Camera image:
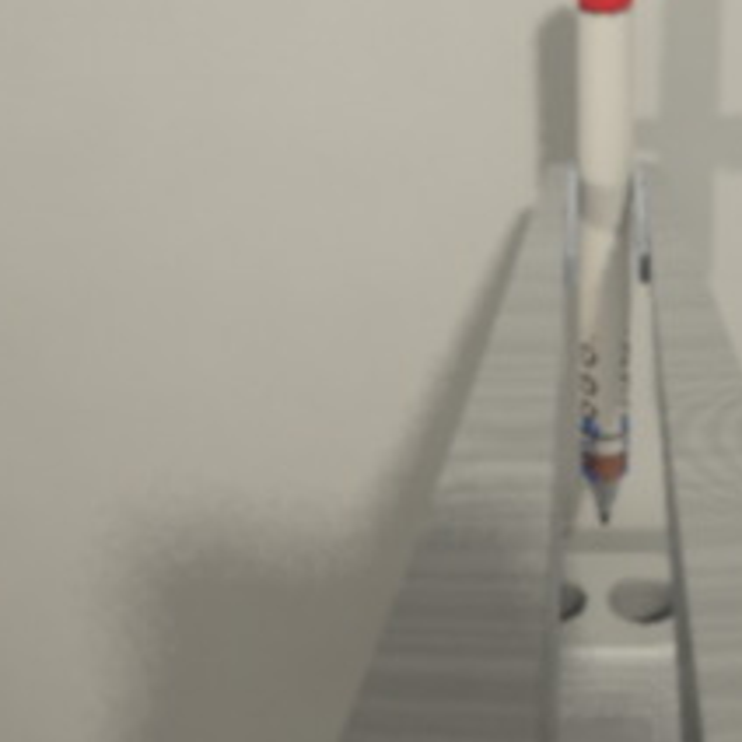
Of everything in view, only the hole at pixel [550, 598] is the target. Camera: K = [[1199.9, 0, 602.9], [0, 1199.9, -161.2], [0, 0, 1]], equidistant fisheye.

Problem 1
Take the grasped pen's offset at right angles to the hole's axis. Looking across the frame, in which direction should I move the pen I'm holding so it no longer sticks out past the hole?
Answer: To the left.
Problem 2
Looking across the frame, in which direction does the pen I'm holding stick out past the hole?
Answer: To the right.
